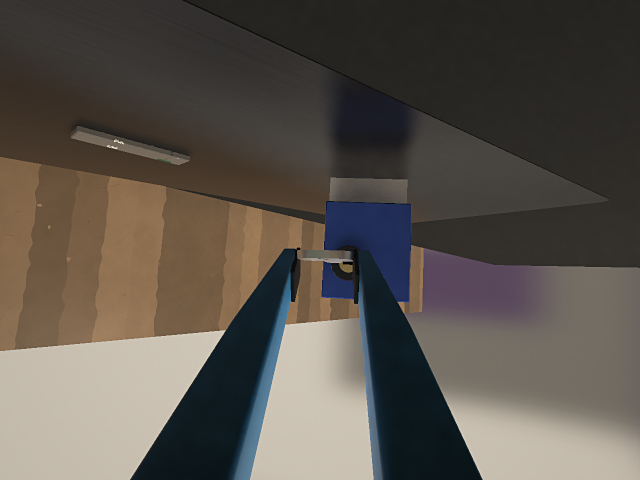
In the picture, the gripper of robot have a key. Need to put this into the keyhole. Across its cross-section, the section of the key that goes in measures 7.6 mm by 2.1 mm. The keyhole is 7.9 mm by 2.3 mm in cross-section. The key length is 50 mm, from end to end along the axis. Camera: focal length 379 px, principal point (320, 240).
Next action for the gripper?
Tilt the key's tail end 3 degrees right, pivoting on its tip. Shift the key 5 mm right and 3 mm up in the image. Then push it straight in.
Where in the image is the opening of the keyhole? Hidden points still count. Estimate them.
(348, 263)
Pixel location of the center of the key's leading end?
(336, 260)
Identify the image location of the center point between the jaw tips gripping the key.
(326, 261)
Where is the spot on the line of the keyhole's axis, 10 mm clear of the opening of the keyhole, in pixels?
(348, 262)
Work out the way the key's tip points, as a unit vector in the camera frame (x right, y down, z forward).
[0.15, 0.11, 0.98]
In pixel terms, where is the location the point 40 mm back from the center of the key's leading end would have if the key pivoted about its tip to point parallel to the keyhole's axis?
(331, 255)
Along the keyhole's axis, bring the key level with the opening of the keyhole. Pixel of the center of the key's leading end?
(342, 266)
